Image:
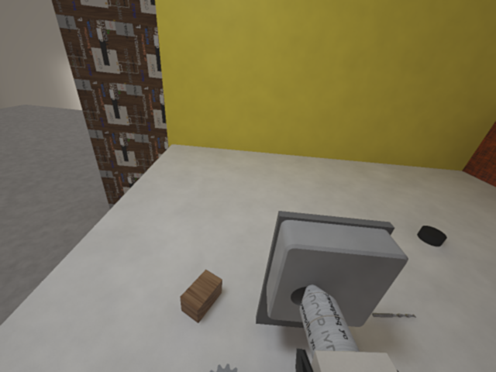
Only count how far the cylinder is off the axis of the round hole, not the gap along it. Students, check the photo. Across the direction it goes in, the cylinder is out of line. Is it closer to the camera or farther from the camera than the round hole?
Closer
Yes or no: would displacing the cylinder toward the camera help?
No
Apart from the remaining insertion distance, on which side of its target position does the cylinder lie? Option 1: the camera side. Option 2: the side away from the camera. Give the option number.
1
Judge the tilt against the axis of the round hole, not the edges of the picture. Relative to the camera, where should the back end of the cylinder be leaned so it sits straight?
Away from the camera
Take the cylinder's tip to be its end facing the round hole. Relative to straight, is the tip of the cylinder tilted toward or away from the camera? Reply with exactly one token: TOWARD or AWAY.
AWAY
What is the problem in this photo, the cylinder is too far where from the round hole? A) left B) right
B
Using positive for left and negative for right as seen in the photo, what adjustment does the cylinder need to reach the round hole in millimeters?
+4.6 mm
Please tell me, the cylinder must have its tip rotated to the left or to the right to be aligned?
To the right.
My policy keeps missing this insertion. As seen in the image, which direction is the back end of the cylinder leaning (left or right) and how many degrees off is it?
Right, 5 degrees
